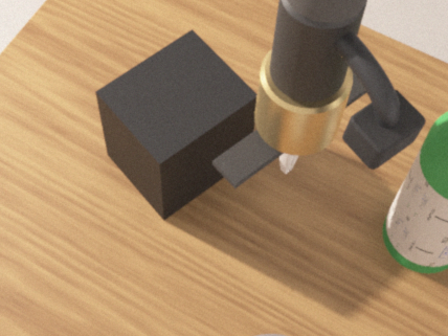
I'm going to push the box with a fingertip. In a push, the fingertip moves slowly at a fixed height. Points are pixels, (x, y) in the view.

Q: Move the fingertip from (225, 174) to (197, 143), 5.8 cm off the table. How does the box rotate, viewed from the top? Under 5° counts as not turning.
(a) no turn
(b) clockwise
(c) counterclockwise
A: a
